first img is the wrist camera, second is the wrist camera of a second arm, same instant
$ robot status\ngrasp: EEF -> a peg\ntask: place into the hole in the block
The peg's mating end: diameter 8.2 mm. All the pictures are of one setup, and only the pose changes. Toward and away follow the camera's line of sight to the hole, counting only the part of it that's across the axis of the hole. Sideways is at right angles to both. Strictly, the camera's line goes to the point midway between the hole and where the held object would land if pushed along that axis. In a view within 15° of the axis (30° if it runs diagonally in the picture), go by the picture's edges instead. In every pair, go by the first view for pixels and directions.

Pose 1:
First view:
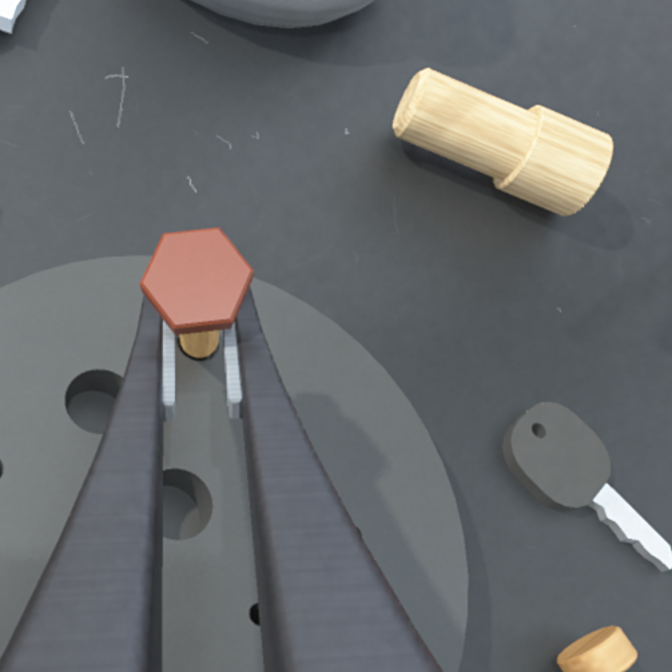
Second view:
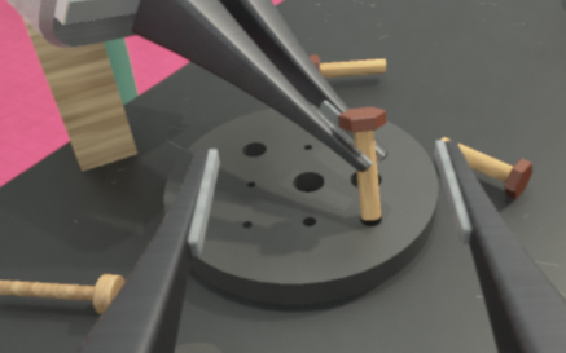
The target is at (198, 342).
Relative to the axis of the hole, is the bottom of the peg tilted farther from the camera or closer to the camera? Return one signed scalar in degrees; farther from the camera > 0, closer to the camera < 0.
20
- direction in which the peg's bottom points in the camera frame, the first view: [-0.01, 0.22, 0.98]

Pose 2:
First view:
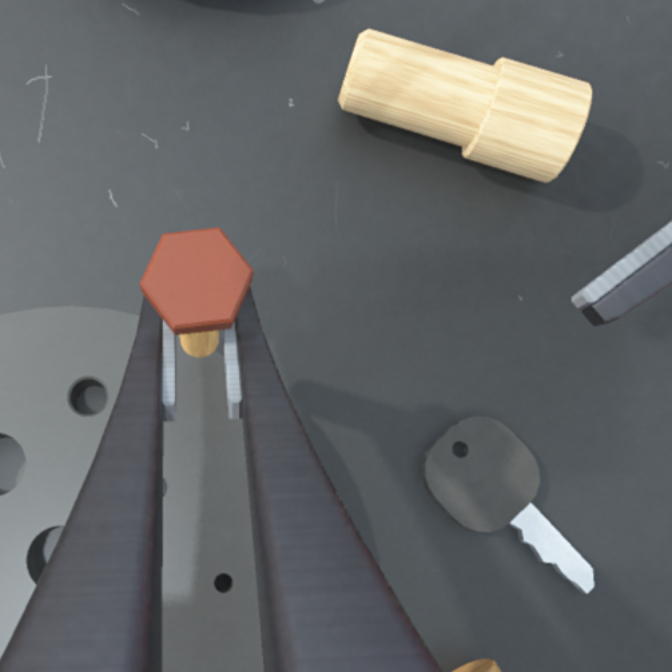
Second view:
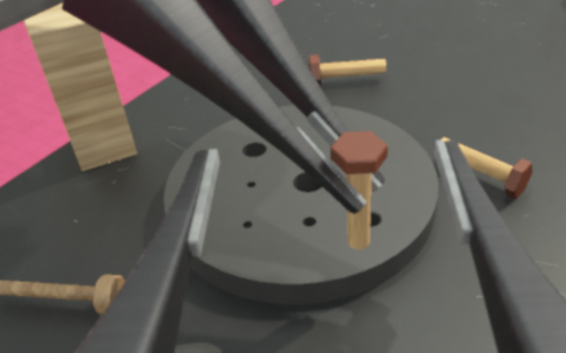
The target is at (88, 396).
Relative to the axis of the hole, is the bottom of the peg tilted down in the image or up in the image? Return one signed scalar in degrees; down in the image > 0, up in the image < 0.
0
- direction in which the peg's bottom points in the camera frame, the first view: [-0.01, 0.22, 0.98]

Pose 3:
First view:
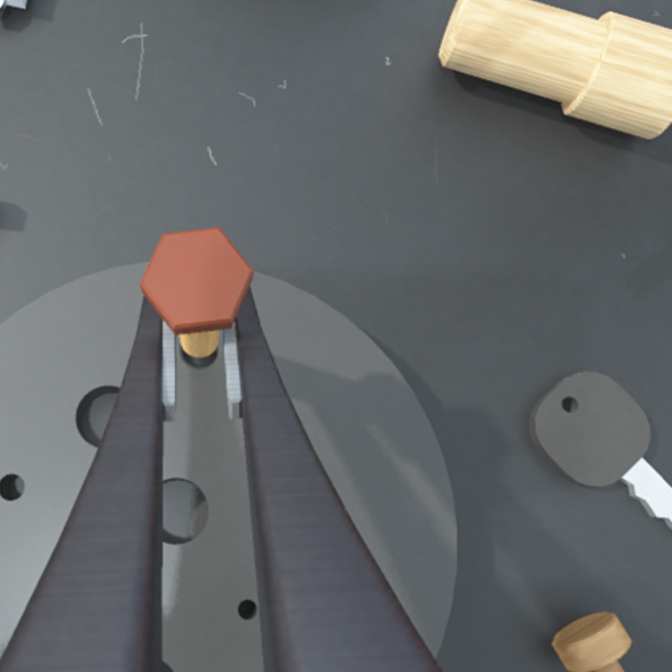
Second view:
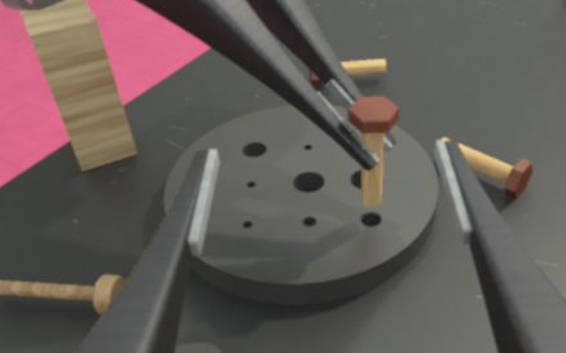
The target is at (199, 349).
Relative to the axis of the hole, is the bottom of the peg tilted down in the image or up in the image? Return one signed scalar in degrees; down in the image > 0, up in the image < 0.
0
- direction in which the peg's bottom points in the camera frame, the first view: [-0.01, 0.22, 0.98]
